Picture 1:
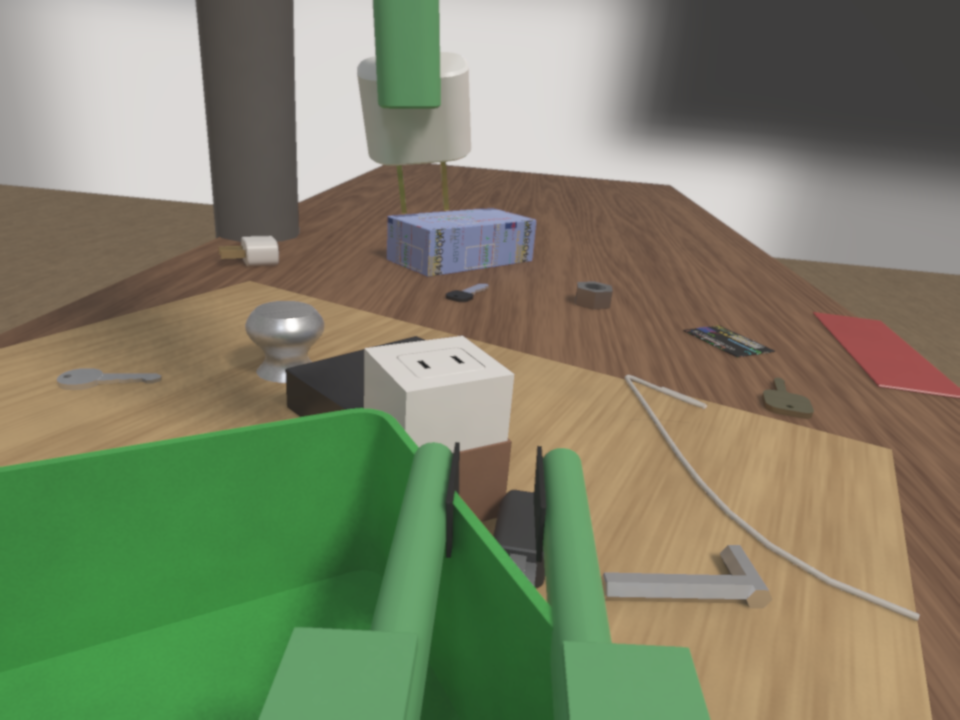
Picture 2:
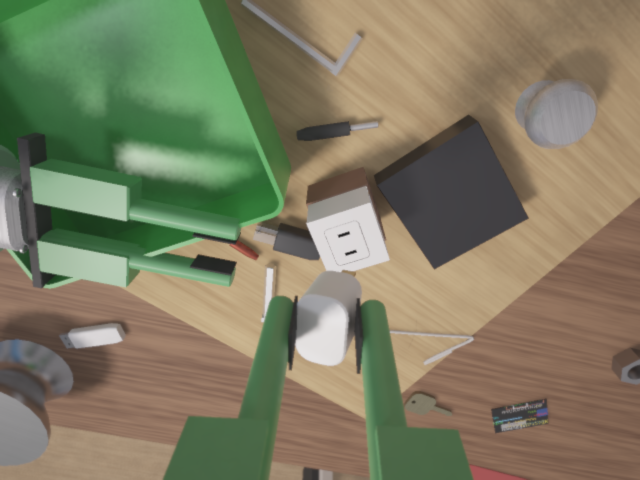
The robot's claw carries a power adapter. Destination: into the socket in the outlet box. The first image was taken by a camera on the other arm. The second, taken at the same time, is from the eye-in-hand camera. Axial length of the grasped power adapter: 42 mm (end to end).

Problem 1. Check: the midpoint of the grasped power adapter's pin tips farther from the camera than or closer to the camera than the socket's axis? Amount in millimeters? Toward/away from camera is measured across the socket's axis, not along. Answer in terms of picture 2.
7.9 mm closer
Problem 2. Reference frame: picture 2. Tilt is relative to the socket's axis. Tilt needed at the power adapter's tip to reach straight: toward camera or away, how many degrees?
Toward, 10°
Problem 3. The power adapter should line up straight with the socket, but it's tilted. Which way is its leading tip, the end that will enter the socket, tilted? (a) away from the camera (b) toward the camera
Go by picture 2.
a
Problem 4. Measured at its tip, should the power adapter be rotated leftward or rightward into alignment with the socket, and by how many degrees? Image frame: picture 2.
Leftward, 16°
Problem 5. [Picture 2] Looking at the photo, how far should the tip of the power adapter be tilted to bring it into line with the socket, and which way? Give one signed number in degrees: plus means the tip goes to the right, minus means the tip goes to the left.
-16°
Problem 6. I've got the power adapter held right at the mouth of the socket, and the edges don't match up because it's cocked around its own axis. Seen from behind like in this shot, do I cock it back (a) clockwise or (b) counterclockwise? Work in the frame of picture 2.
b
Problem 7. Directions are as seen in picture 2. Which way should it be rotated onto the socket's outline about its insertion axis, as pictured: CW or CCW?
CCW
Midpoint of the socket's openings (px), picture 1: (440, 362)
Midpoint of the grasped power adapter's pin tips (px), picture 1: (425, 208)
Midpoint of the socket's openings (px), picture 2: (347, 243)
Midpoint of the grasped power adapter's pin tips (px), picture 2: (348, 284)
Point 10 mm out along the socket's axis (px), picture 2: (348, 252)
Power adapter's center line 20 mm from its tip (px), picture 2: (336, 304)
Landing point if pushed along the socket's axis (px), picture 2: (344, 231)
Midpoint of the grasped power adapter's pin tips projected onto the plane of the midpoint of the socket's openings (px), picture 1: (418, 364)
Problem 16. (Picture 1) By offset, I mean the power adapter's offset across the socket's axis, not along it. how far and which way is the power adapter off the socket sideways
7.4 mm left
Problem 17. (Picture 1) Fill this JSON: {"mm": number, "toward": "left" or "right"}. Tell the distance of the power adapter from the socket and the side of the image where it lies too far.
{"mm": 7.4, "toward": "left"}
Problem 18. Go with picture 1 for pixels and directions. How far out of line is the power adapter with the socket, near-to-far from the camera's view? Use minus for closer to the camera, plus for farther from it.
-2.9 mm
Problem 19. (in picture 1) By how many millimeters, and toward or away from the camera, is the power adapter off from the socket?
2.9 mm toward the camera.
